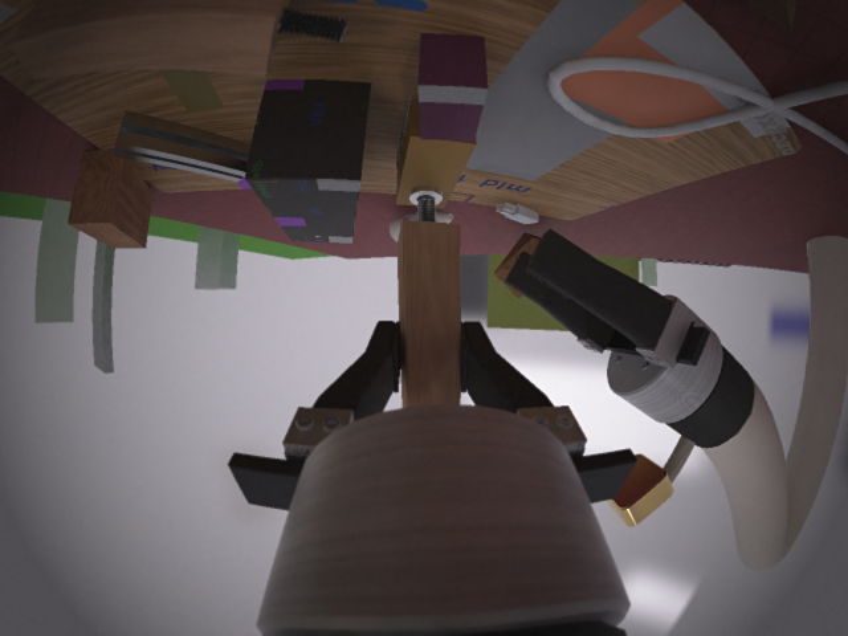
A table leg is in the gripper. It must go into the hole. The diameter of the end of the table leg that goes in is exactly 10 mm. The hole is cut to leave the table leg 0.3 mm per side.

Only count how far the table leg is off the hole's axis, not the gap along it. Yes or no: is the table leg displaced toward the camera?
Yes

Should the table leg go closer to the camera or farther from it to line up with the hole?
Farther

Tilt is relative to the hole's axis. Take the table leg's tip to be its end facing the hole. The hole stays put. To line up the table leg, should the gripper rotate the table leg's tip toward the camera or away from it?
Rotate the tip 4° toward the camera.

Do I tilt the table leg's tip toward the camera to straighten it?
Yes.
